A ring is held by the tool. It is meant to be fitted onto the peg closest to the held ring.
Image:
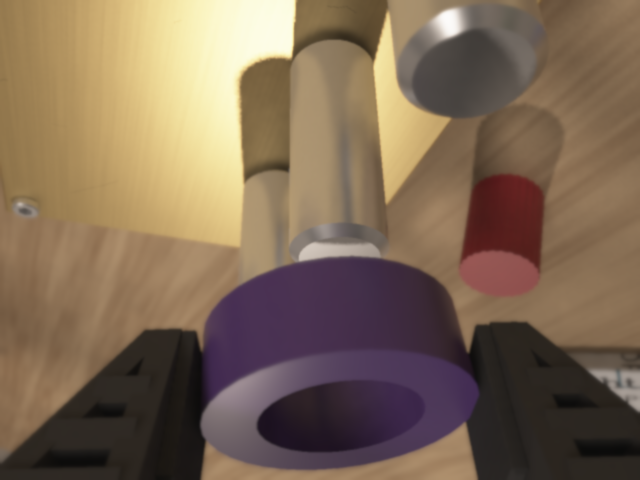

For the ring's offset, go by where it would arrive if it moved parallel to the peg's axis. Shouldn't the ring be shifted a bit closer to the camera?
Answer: No
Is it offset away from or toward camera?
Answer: Toward
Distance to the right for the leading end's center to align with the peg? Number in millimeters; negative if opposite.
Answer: 2
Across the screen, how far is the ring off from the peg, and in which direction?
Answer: 2 mm to the left
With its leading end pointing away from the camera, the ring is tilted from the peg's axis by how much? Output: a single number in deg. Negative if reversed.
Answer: 8
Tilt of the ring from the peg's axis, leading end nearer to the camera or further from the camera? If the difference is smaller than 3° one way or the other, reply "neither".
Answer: further
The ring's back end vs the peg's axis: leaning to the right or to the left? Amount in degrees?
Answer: right, 5°
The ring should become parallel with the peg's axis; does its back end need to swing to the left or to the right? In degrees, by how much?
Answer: left, 5°
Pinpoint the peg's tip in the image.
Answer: (339, 258)
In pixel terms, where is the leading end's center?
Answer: (330, 332)
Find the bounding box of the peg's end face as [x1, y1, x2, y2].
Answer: [299, 237, 380, 277]
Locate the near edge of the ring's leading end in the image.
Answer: (324, 255)
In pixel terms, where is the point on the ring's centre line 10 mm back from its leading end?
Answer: (338, 401)
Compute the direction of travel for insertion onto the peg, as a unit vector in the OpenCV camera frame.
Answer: [-0.02, -0.86, 0.51]
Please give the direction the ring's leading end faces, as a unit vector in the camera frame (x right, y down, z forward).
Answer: [-0.10, -0.77, 0.63]
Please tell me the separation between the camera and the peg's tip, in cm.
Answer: 9.6 cm
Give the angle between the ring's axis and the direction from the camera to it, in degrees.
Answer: 59°
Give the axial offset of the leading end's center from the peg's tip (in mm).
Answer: 14 mm
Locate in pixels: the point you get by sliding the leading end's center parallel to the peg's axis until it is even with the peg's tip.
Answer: (327, 240)
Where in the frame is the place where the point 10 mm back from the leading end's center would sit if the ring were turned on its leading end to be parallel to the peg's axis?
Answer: (332, 406)
